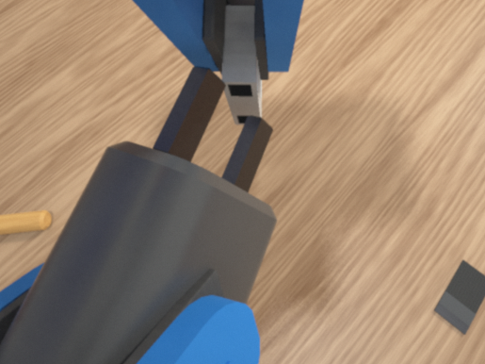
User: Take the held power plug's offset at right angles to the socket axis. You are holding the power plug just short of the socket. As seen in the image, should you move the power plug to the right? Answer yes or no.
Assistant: Yes
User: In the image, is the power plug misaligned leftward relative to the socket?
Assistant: Yes
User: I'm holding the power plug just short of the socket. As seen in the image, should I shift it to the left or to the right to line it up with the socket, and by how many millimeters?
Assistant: To the right, 1.3 mm
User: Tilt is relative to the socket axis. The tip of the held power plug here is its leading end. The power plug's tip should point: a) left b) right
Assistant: a
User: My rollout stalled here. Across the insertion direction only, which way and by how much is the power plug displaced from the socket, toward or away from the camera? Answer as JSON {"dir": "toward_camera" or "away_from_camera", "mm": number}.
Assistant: {"dir": "toward_camera", "mm": 12.4}
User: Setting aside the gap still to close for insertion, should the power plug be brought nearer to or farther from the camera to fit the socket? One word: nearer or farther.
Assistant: farther
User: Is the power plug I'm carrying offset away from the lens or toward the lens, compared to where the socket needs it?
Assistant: It's offset toward the lens.
